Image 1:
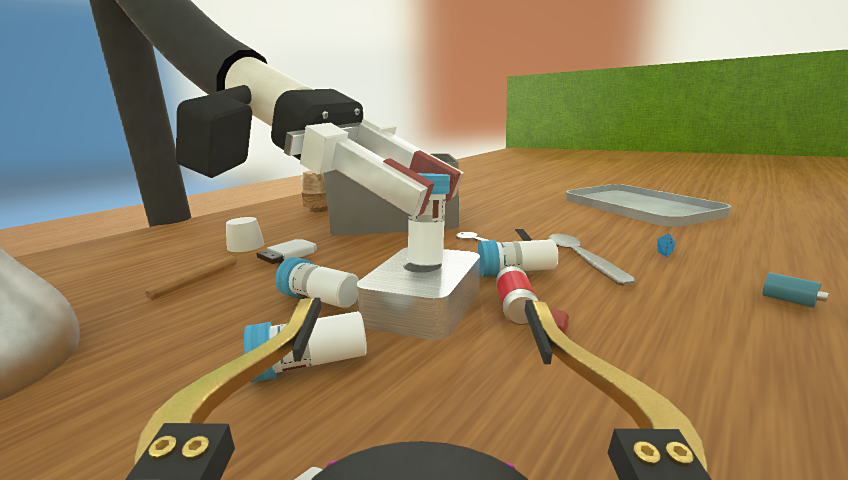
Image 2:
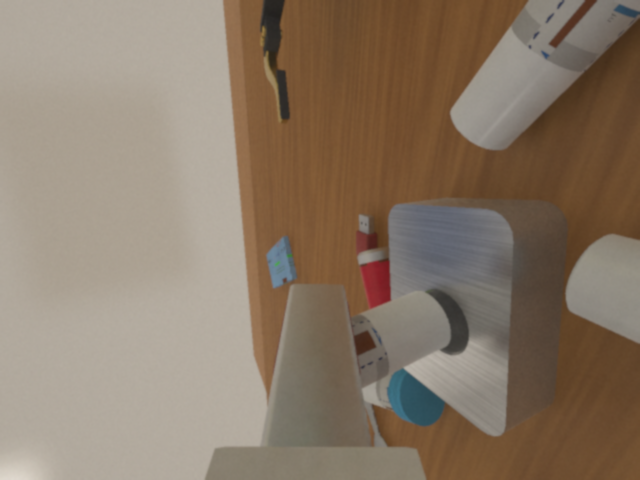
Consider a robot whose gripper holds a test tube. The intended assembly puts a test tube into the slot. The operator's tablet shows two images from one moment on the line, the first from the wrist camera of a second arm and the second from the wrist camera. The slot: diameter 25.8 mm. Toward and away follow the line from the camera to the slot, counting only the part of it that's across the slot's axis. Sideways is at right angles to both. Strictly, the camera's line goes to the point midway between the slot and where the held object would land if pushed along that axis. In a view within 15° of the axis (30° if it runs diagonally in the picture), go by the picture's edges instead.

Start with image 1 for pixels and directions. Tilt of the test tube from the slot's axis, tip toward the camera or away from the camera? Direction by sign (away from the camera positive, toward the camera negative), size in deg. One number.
-6

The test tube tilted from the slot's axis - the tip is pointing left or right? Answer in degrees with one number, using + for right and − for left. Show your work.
Tip at (425, 261)
50 mm back along its center line: (427, 189)
If it were straight, that would be at (422, 190)
The difference has a component of 5.3 px right
At about 1.49 px/mm, that's 5.3 / 1.49 = 3.6 mm
Its back end leans asin(3.6 / 50) = 4° that way, so its tip points left
Answer: -4

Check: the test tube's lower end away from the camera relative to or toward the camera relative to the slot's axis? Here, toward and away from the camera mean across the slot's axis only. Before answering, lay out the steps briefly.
Image 1: tip at (425, 261), slot at (422, 265)
Image 2: tip at (429, 318), slot at (441, 321)
Let g be the gap along the axis, d the offset away from image 1's camera, and s the offset to the right in image 1
s ≈ 1.9 mm
In image 1 it looks 2.5 mm out along the axis: 0.93 g + 0.36 d = 2.5
In image 2 it looks -2.7 mm across the axis (down is positive): 0.98 d - 0.2 s = -2.7
Solving: g = 3.6 mm, d = -2.4 mm
Answer: Toward
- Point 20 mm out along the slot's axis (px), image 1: (421, 238)
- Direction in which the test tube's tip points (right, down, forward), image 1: [-0.03, 0.98, 0.21]
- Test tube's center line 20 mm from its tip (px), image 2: (390, 335)
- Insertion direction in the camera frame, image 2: [0.91, -0.15, 0.39]
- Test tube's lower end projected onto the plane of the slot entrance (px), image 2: (436, 315)
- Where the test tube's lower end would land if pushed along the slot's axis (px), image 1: (425, 266)

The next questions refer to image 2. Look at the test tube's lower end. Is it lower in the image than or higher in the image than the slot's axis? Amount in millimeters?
2.7 mm higher
